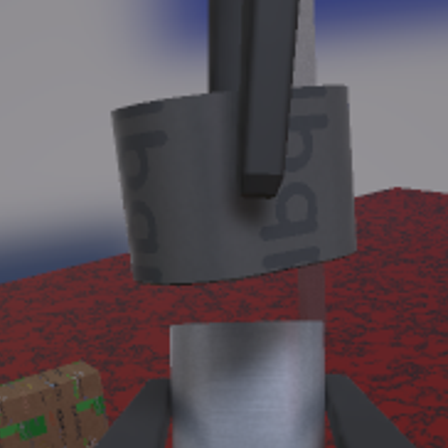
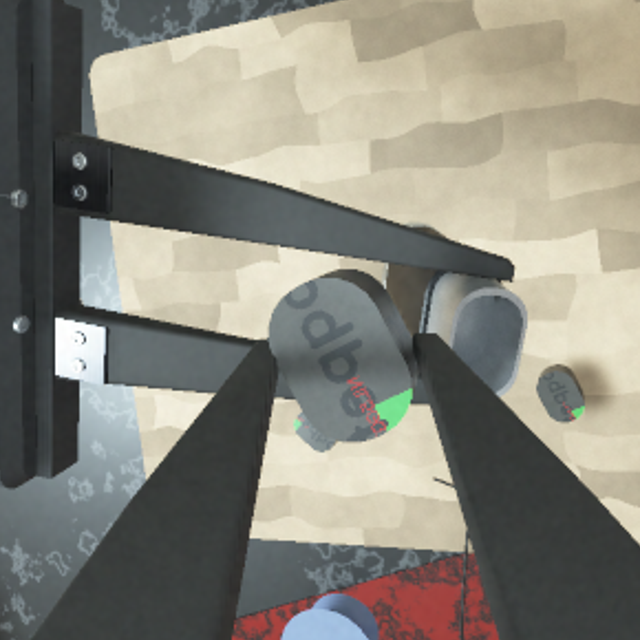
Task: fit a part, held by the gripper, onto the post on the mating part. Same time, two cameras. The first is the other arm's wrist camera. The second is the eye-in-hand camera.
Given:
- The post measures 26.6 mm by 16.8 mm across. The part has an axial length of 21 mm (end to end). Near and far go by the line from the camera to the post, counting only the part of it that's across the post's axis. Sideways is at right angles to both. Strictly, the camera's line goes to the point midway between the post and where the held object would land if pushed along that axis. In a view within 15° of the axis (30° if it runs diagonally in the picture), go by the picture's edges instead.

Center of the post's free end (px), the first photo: (246, 324)
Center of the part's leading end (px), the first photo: (246, 265)
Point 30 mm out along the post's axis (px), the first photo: (242, 149)
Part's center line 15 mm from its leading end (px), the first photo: (235, 149)
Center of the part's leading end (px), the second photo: (356, 341)
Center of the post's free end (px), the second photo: (485, 346)
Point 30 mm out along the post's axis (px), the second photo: (528, 393)
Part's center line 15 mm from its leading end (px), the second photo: (344, 355)
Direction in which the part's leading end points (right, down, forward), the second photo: [0.22, -0.19, 0.96]
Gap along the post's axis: 6.4 mm
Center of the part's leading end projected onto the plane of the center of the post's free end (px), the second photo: (354, 333)
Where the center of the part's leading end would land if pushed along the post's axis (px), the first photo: (247, 312)

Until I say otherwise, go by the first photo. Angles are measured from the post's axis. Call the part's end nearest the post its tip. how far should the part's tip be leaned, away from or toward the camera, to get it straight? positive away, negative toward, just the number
-14°

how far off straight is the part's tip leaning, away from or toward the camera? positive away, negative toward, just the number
+14°

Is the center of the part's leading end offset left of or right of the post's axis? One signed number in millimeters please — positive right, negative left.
0.3

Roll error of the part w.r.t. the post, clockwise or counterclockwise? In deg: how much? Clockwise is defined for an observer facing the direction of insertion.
35 degrees counterclockwise

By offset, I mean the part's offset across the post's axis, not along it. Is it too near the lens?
Yes

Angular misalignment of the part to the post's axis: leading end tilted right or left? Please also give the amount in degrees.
4 degrees right

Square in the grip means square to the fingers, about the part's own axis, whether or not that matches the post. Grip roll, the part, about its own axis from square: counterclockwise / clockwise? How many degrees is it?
26 degrees counterclockwise
